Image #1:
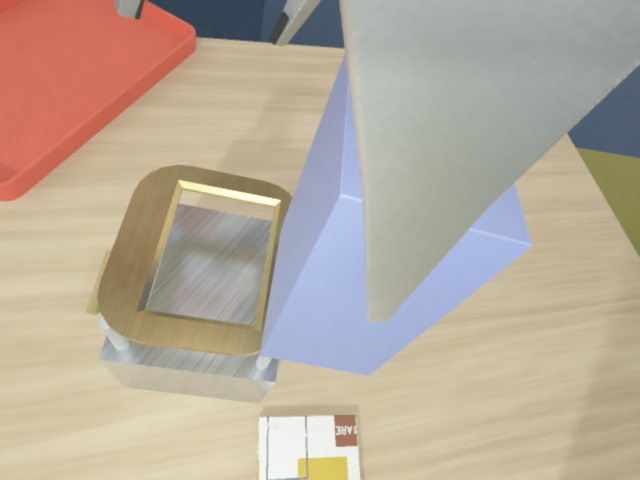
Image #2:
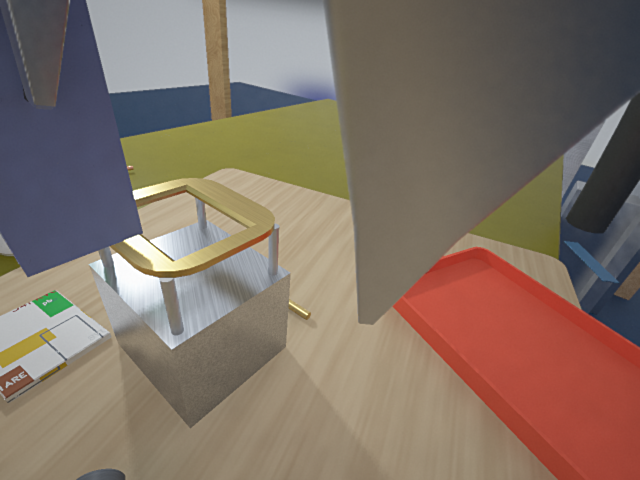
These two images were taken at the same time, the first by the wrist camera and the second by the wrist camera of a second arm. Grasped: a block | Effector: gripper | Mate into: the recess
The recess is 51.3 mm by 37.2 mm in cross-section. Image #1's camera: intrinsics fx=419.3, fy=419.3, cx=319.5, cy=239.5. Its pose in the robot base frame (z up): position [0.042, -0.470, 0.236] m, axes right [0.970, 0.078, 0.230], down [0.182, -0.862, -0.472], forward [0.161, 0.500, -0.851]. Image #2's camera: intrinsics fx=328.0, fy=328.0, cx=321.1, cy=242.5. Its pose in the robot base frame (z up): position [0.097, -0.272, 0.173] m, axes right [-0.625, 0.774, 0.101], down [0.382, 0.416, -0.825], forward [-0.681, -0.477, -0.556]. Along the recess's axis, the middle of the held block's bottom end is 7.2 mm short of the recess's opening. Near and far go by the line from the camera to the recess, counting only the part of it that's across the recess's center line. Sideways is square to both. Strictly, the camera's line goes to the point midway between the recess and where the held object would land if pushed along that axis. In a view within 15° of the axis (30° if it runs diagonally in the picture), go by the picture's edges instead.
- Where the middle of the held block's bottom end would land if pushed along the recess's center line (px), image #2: [69, 235]
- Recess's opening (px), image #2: [181, 216]
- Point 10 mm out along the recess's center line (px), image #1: [217, 237]
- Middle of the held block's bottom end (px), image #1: [321, 296]
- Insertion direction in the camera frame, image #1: [-0.23, 0.47, 0.85]
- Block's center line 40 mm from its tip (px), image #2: [17, 114]
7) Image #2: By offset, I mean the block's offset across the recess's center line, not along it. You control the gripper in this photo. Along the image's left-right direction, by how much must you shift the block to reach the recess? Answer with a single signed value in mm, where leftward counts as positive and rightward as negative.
-42.0 mm
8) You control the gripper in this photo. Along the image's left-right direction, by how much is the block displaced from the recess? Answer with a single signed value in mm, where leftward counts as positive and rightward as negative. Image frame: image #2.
+42.0 mm
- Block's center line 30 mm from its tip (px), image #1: [350, 251]
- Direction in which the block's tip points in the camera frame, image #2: [-0.15, 0.76, 0.63]
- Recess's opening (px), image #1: [216, 250]
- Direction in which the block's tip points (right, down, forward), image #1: [-0.28, 0.55, 0.79]
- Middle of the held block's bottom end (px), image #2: [62, 219]
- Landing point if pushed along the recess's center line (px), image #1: [316, 303]
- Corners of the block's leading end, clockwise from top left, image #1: [281, 228], [370, 249], [368, 376], [259, 356]
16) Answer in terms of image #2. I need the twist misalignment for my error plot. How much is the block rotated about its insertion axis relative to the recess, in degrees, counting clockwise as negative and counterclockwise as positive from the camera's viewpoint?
-1.7°
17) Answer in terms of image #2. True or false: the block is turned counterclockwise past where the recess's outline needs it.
False
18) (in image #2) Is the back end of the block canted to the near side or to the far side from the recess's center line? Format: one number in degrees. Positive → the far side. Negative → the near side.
-6.5
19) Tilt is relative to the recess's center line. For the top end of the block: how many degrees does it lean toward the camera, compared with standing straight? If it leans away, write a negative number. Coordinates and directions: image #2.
+6.5°
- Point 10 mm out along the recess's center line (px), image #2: [178, 196]
